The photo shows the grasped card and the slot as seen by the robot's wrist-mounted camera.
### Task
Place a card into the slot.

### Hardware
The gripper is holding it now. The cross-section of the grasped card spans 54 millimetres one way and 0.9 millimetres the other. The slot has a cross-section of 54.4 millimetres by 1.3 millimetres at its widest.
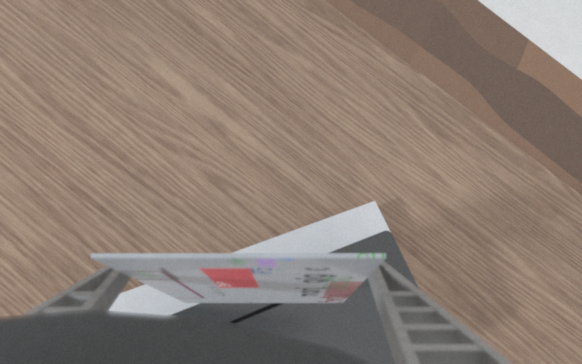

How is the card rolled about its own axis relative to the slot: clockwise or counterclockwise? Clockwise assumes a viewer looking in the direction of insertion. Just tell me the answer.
clockwise
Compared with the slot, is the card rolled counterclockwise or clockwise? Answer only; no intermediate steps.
clockwise
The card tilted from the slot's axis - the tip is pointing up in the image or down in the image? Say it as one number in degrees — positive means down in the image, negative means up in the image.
-5
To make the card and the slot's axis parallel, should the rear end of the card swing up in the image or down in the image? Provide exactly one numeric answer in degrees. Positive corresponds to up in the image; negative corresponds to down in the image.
+5
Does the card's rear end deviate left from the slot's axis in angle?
yes
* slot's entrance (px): (266, 308)
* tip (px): (263, 301)
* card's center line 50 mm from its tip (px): (253, 282)
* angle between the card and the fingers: 33°
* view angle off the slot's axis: 15°
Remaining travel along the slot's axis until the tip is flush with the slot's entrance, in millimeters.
Unclear when looking along the axis: probably 7 to 27 mm. A side view would settle it.
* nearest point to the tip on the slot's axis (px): (272, 302)
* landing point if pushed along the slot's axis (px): (258, 306)
